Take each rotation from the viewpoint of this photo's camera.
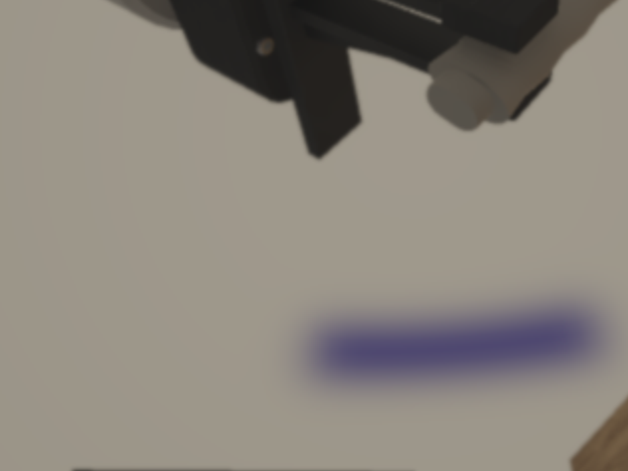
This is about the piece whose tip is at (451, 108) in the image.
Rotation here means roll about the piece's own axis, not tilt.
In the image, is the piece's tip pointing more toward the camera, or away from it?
toward
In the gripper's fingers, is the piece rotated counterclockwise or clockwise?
clockwise
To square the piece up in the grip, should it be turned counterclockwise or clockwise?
counterclockwise
